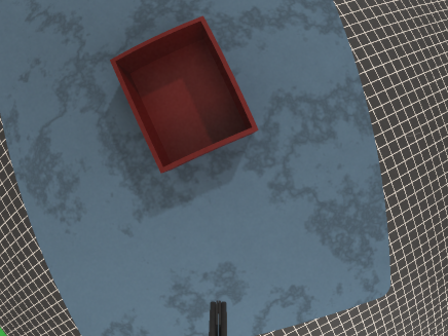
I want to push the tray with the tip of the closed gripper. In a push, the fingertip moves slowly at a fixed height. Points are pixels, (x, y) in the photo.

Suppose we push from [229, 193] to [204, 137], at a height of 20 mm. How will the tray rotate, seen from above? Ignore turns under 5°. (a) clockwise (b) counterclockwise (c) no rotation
c
